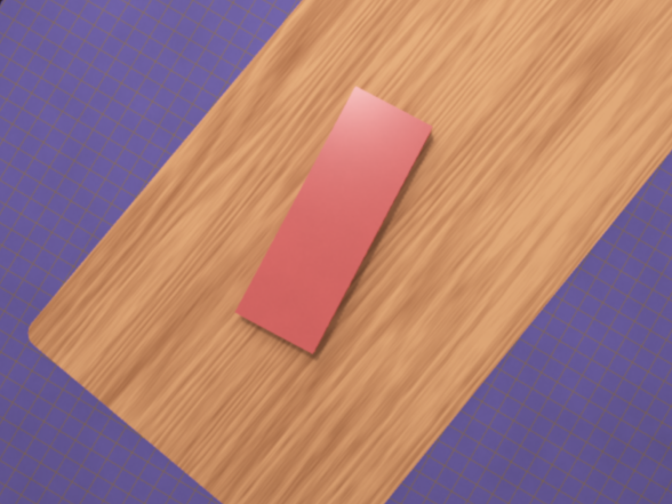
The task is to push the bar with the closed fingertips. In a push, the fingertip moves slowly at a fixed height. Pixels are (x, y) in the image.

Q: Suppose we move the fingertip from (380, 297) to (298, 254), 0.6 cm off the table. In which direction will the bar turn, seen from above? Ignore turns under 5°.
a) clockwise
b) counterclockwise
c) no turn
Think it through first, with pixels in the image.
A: In the image, it goes mostly left.
The center of mass is at (335, 219).
The push's line passes below the center of mass.
Pushing left, below the center of mass, turns it clockwise.
Answer: a
